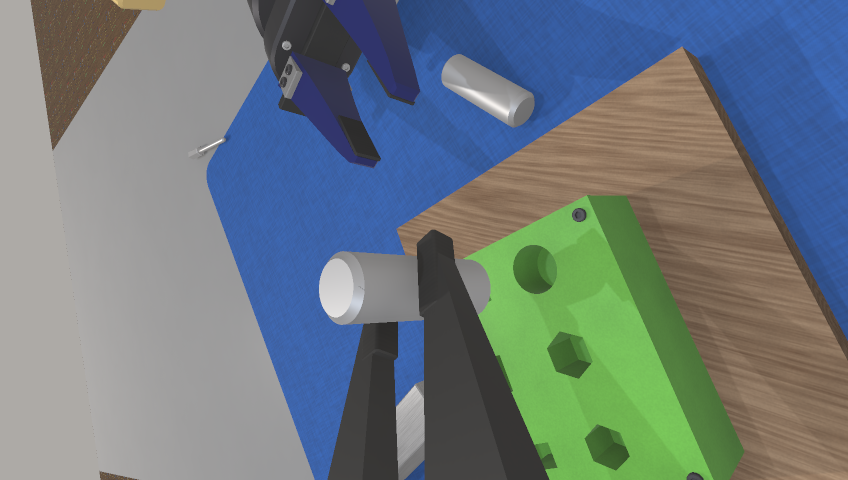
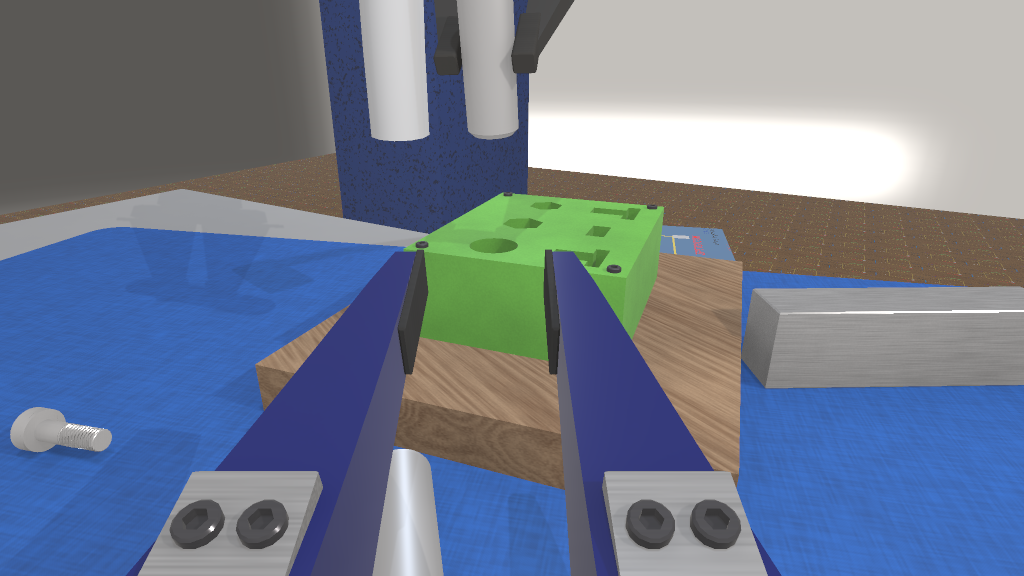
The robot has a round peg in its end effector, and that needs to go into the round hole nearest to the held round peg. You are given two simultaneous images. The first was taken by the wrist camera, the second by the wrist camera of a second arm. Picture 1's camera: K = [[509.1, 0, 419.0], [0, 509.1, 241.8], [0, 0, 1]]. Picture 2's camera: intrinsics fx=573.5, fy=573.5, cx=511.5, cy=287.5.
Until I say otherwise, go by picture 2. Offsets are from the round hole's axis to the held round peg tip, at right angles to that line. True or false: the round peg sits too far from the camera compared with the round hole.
True
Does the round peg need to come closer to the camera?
Yes.
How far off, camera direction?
2 mm too far from the camera.
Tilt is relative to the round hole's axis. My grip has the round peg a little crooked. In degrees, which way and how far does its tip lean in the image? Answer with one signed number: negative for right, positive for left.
-3°
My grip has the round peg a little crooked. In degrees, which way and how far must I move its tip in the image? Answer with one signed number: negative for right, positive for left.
3°
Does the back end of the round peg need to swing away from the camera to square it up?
Yes
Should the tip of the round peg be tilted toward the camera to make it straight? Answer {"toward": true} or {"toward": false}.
{"toward": true}
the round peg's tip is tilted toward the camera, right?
no
